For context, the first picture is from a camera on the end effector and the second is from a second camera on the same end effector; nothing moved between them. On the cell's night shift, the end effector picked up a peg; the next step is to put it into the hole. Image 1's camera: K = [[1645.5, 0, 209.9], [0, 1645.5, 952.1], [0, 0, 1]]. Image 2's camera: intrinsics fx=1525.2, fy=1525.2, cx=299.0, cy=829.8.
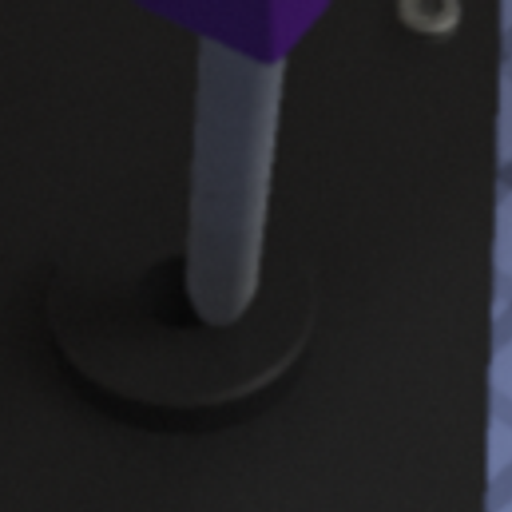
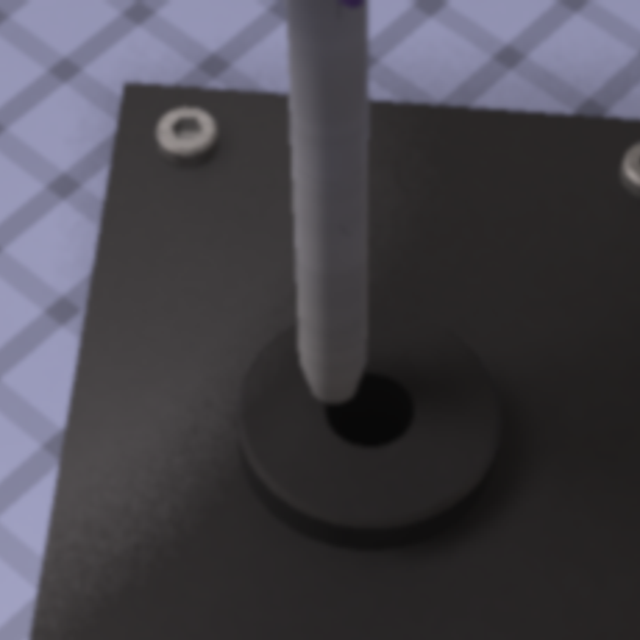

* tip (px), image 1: (218, 305)
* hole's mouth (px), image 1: (182, 292)
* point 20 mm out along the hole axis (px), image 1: (179, 18)
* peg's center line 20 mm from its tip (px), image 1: (238, 88)
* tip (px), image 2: (333, 387)
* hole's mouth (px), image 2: (369, 410)
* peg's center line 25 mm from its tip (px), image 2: (327, 19)
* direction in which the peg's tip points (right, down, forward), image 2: [0.03, 0.52, 0.85]
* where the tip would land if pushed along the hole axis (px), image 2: (333, 391)
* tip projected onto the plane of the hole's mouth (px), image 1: (218, 310)
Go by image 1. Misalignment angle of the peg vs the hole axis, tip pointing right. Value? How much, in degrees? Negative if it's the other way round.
-2.3
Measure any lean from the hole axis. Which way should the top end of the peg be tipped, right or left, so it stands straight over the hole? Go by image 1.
It should be tipped left.
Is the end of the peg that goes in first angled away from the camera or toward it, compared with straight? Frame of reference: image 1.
away
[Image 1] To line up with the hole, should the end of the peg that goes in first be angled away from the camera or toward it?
toward
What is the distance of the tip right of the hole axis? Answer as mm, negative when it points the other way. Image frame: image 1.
2.4
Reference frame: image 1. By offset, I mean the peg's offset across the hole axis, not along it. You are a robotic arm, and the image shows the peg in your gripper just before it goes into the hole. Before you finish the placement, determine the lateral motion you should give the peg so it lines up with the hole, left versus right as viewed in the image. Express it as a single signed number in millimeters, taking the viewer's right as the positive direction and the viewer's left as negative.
-2.4 mm
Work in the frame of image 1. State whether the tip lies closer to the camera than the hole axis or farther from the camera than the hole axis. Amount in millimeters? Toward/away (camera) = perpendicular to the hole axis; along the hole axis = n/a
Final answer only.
closer, 1.5 mm
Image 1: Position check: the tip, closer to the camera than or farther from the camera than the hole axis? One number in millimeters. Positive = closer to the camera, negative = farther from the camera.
1.5
